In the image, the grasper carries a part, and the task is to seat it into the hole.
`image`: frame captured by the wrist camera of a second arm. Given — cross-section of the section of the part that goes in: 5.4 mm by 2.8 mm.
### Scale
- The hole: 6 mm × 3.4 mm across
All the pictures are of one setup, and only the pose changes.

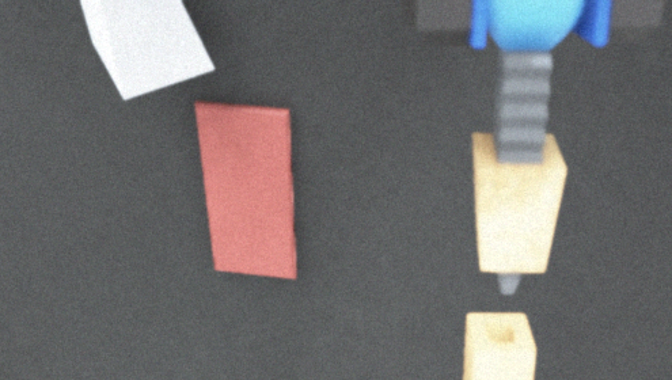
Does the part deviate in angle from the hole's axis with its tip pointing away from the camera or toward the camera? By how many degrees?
0 degrees

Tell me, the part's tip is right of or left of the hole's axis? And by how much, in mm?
0 mm

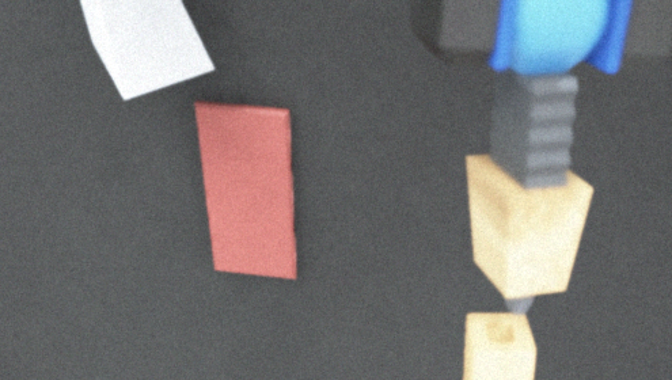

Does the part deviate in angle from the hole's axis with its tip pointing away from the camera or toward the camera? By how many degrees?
Away, 1 degree

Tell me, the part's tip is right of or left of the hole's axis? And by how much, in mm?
Right, 2 mm

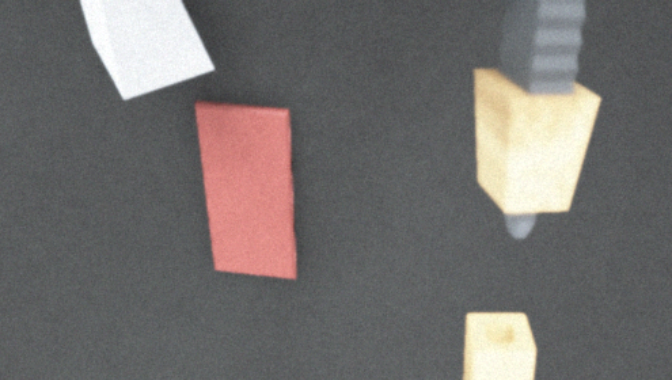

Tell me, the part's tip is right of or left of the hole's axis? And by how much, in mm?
Right, 1 mm

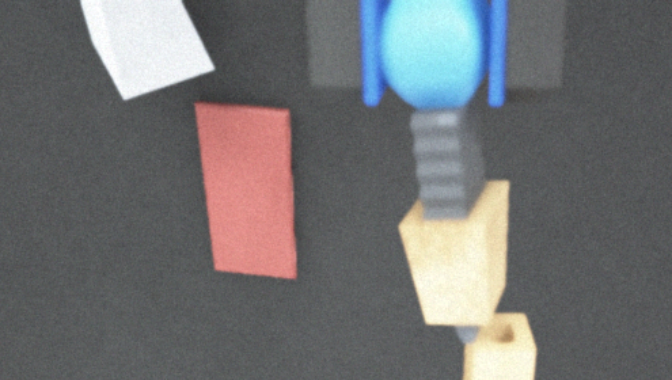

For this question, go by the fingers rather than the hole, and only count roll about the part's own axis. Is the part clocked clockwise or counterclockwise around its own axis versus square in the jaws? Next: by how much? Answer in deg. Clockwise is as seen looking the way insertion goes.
Clockwise, 9 degrees

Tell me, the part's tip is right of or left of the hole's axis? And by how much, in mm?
Left, 4 mm

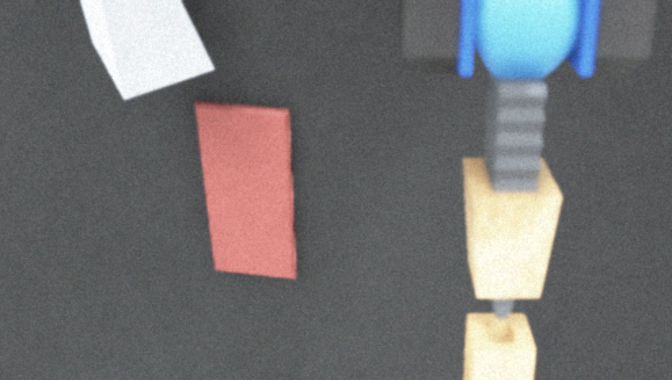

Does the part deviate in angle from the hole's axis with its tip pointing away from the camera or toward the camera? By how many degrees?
0 degrees

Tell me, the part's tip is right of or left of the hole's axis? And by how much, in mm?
0 mm

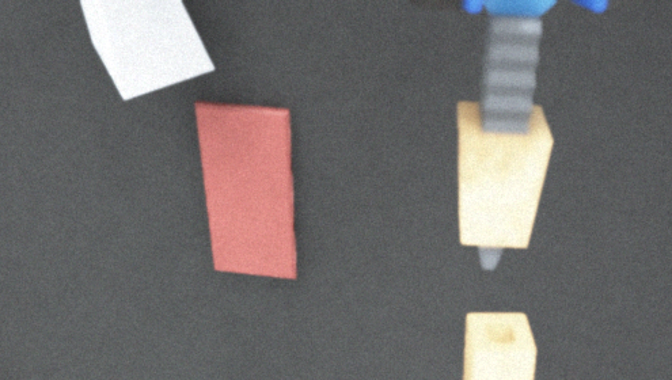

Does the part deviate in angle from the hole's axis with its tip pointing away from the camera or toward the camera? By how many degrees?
Away, 1 degree

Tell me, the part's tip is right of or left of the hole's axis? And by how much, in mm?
Left, 2 mm

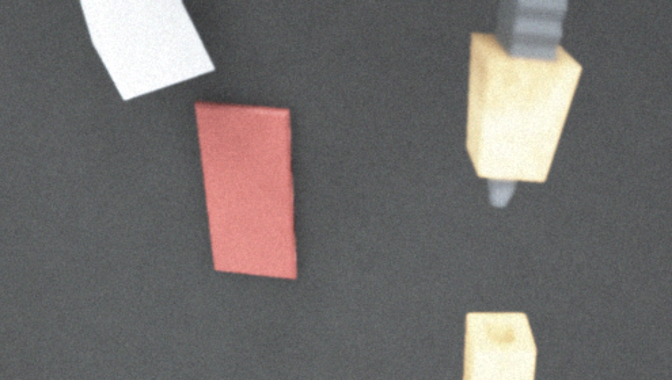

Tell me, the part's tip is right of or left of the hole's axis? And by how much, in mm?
Left, 1 mm

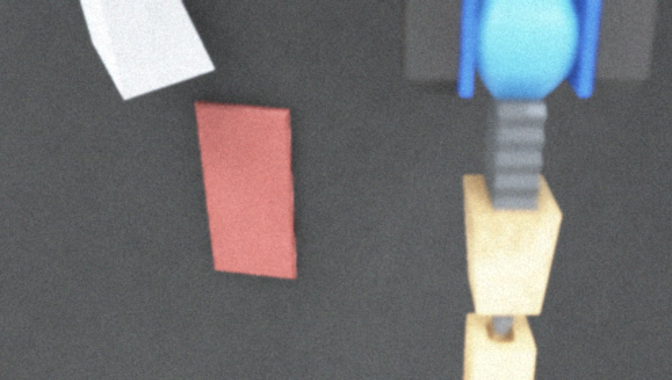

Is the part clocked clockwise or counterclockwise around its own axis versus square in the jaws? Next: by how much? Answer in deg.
0 degrees

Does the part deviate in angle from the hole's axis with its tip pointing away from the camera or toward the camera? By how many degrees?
0 degrees

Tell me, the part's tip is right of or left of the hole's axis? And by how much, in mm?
0 mm
